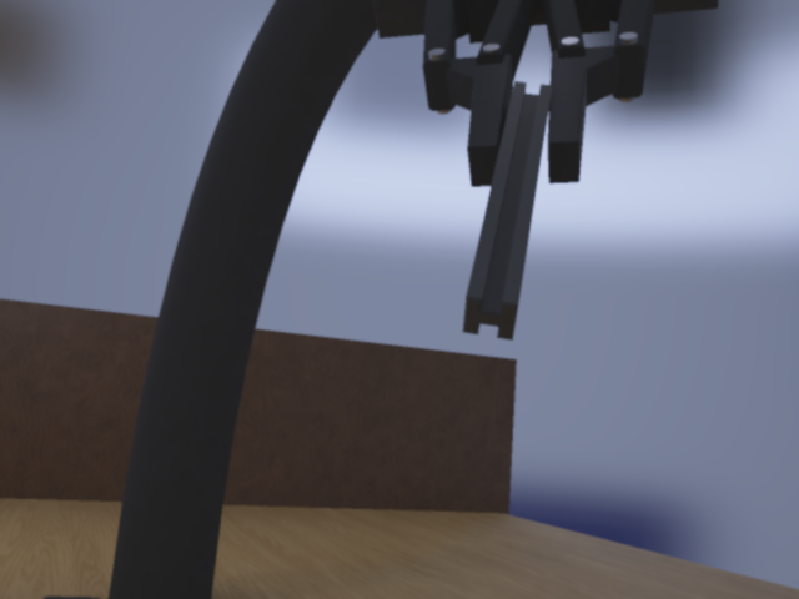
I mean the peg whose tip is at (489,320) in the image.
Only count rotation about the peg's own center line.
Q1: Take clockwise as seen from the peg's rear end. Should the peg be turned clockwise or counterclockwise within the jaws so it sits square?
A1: clockwise

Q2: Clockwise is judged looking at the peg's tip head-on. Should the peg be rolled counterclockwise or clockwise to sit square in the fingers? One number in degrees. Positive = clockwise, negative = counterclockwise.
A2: -10

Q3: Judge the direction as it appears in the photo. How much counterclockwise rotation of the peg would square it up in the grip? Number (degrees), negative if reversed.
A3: 10

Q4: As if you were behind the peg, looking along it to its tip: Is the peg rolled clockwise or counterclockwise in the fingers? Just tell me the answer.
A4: counterclockwise
